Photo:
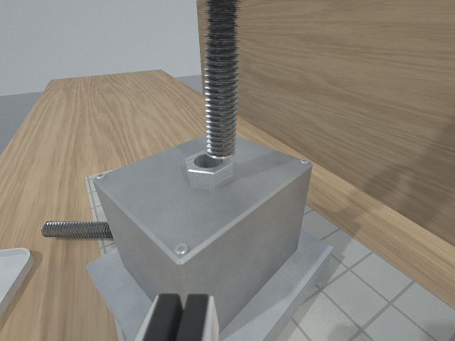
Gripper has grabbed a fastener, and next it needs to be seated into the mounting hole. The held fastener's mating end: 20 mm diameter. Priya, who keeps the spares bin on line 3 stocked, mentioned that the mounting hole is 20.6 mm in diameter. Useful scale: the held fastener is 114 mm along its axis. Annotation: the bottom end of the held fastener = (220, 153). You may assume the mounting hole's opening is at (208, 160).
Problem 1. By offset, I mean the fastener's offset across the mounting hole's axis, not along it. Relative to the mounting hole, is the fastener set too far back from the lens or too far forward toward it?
Too far forward toward the lens, 3.0 mm.

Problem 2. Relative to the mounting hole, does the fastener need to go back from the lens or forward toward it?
Back from the lens, 3.0 mm.
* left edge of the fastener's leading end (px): (207, 153)
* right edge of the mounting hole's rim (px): (223, 159)
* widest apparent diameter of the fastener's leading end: 27 px
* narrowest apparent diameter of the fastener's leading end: 12 px
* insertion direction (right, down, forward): [0.02, 0.85, 0.52]
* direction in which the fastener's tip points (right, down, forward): [-0.03, 0.86, 0.52]
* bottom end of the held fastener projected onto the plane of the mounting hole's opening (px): (220, 162)
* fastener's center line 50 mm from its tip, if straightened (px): (217, 74)
